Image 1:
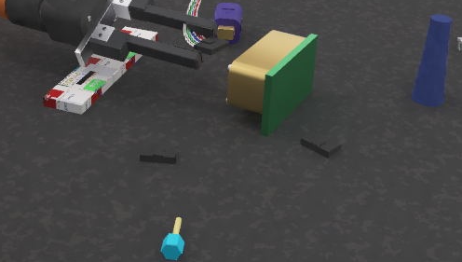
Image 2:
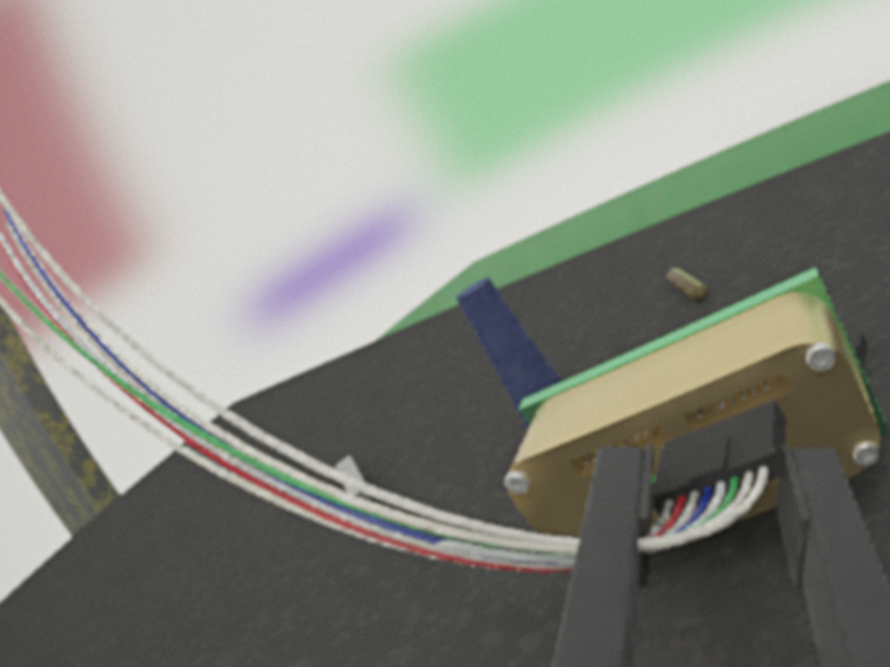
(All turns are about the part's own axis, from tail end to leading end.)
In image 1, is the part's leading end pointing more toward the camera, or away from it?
toward

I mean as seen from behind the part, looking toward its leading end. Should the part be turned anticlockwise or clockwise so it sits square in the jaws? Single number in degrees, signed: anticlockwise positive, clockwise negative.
-32

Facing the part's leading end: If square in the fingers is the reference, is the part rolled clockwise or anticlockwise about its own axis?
clockwise

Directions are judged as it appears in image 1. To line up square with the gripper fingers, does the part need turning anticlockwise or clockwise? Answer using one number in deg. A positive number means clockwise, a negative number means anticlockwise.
-32
